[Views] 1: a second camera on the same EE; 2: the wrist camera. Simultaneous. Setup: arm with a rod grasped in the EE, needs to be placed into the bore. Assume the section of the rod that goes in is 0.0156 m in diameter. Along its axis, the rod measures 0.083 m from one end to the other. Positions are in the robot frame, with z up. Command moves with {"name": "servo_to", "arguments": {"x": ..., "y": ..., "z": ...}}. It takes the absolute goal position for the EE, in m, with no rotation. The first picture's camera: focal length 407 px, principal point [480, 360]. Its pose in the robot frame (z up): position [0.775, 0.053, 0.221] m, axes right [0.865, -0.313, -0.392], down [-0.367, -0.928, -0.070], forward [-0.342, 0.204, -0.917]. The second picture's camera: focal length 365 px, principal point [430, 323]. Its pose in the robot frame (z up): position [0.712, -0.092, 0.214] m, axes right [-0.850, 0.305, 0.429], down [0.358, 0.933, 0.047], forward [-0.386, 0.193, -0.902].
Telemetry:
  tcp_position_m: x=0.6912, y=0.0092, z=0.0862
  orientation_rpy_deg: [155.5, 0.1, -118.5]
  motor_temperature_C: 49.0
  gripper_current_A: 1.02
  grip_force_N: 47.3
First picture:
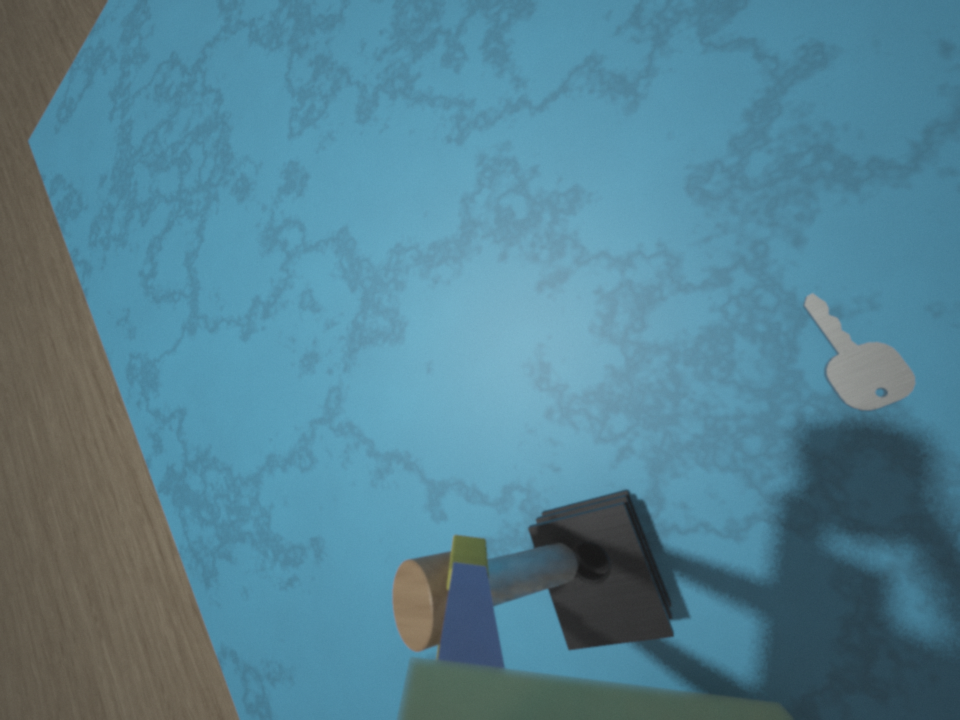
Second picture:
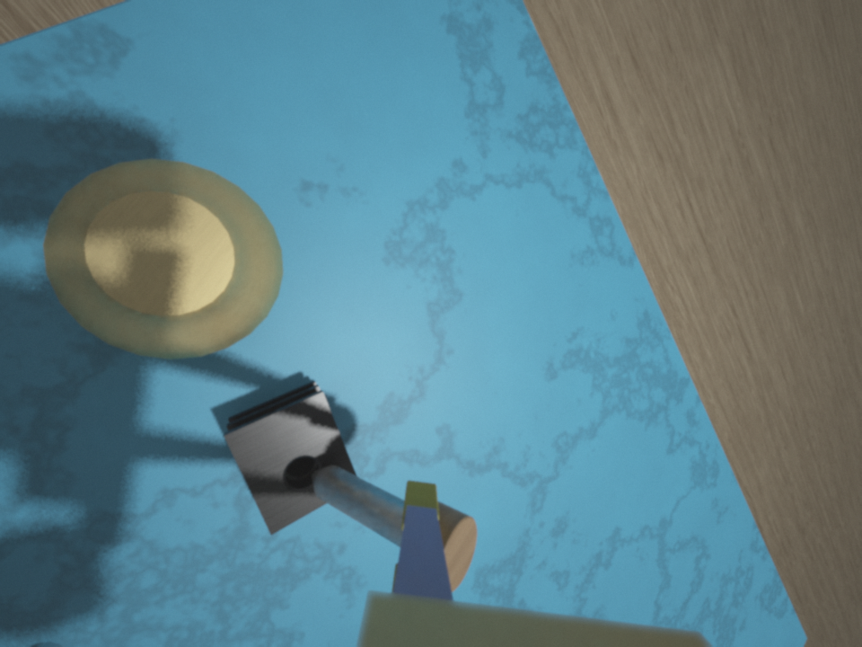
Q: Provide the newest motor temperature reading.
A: 49.0 C

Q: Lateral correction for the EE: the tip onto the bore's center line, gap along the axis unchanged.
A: {"name": "servo_to", "arguments": {"x": 0.6963, "y": 0.0059, "z": 0.0862}}

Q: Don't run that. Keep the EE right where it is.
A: {"name": "servo_to", "arguments": {"x": 0.6912, "y": 0.0092, "z": 0.0862}}
